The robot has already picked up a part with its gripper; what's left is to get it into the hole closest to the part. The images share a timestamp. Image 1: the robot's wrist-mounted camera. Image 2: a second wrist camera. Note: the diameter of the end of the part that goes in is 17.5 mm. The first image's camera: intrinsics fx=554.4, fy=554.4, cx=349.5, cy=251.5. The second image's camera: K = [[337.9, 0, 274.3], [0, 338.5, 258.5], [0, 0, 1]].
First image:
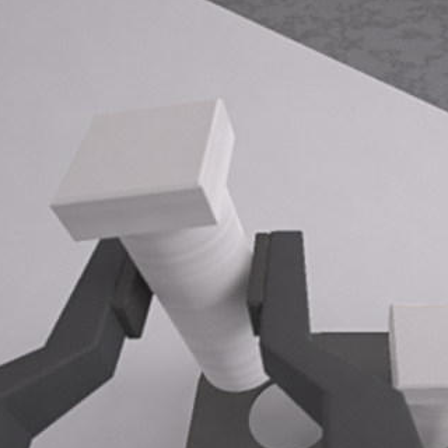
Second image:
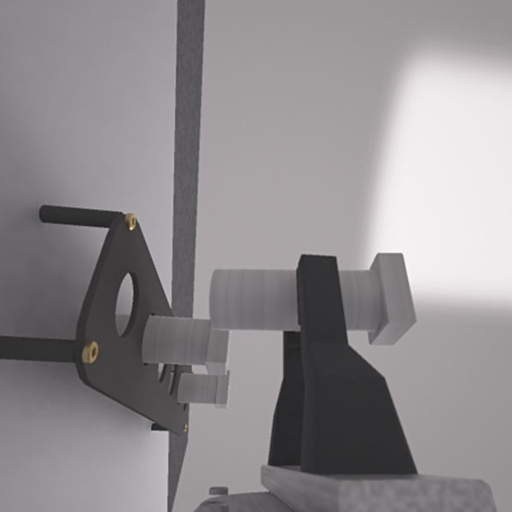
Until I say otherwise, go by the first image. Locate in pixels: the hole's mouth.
(289, 412)

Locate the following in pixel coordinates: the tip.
(243, 352)

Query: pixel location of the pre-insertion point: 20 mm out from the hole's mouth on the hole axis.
(282, 369)

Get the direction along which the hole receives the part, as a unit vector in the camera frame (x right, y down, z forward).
[-0.01, 0.68, 0.74]

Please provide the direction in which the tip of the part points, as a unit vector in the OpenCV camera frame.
[0.13, 0.67, 0.73]

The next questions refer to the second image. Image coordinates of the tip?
(215, 299)

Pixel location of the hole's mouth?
(128, 304)

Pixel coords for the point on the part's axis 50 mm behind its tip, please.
(390, 300)

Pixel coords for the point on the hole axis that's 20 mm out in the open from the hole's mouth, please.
(195, 309)

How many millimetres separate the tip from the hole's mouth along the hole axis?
26.1 mm

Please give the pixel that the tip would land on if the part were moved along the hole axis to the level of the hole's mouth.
(122, 292)

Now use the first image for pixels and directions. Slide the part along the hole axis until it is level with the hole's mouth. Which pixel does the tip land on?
(258, 411)

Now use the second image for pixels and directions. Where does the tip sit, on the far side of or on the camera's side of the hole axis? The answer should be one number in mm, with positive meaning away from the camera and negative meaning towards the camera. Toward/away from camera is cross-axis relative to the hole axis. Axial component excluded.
-6.8

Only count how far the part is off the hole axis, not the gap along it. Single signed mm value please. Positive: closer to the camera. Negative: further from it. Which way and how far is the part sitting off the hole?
6.8

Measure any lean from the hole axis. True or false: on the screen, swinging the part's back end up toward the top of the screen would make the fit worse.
True

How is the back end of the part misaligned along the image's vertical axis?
Tilted up

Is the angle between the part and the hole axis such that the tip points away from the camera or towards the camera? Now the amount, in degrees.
away, 7.0°

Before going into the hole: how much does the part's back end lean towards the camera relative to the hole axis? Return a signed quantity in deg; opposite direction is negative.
7.0

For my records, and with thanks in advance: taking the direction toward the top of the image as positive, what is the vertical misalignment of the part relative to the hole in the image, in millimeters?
+3.3 mm

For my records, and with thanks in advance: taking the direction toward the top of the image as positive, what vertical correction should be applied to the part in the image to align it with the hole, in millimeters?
-3.3 mm
